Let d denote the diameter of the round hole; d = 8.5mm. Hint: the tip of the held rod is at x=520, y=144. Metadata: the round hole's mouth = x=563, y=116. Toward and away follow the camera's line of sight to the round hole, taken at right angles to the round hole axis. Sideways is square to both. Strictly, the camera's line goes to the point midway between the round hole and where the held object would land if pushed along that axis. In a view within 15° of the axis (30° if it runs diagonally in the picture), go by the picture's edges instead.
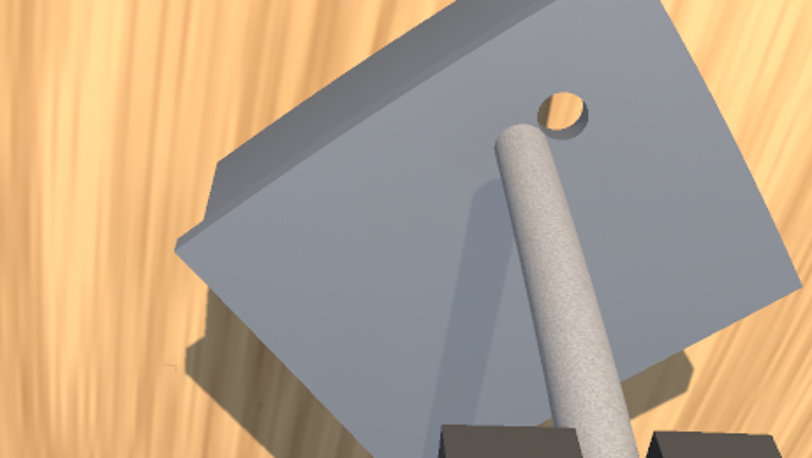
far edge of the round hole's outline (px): x=572, y=138
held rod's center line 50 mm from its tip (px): x=577, y=361
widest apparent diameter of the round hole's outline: 52 px
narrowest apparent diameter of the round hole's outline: 47 px
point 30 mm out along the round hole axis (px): x=605, y=200
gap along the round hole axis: 8.8 mm
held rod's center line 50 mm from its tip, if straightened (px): x=588, y=327
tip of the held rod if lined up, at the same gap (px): x=574, y=138
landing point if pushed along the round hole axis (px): x=511, y=122
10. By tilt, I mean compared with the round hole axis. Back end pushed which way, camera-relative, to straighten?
Toward the camera.
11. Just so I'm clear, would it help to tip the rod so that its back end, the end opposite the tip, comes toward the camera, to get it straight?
Yes
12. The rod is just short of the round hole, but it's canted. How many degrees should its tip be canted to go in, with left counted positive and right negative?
+3.1°
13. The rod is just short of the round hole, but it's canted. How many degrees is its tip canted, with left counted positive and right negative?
-3.1°
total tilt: 5.8°
